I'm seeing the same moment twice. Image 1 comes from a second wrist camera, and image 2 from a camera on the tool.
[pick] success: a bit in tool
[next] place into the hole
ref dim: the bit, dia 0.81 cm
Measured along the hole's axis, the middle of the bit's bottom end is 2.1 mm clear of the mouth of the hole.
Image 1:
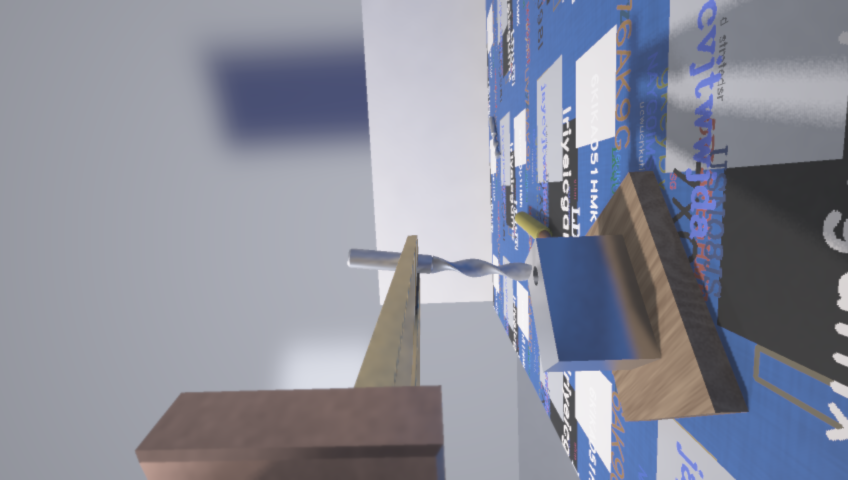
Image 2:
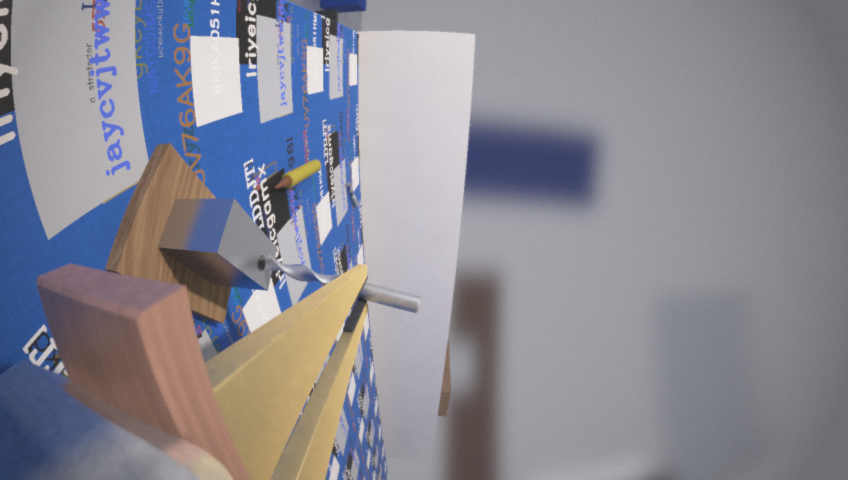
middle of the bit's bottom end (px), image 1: (529, 272)
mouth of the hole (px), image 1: (535, 275)
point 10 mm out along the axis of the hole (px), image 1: (512, 276)
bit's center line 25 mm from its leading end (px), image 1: (473, 268)
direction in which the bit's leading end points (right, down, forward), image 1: [0.99, 0.09, 0.11]
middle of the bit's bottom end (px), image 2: (267, 262)
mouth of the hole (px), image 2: (261, 263)
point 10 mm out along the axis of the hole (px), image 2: (279, 265)
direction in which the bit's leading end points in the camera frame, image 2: [-0.97, -0.24, 0.04]
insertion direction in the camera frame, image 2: [-1.00, -0.05, 0.01]
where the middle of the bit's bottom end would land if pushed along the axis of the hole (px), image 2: (264, 262)
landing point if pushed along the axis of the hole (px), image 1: (533, 272)
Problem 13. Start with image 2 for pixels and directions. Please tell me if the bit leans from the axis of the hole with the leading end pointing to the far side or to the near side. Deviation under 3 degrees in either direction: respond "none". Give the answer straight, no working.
none
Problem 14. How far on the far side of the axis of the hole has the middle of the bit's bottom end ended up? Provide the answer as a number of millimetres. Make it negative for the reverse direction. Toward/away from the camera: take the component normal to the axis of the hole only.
2.9
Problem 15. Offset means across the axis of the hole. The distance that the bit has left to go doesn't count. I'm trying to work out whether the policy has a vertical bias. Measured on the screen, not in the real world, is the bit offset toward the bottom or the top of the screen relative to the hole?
Top
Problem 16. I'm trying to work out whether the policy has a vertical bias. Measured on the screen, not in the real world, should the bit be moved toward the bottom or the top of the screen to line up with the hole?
Bottom
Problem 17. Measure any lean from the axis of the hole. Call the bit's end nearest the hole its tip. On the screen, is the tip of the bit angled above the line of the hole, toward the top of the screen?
Yes
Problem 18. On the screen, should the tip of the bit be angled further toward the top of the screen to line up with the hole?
No
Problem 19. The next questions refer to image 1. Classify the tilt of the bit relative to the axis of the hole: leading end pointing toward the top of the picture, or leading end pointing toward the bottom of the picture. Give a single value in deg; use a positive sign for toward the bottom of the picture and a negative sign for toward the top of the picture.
7
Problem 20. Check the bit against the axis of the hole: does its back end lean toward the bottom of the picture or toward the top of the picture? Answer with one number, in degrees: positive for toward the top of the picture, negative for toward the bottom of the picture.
7
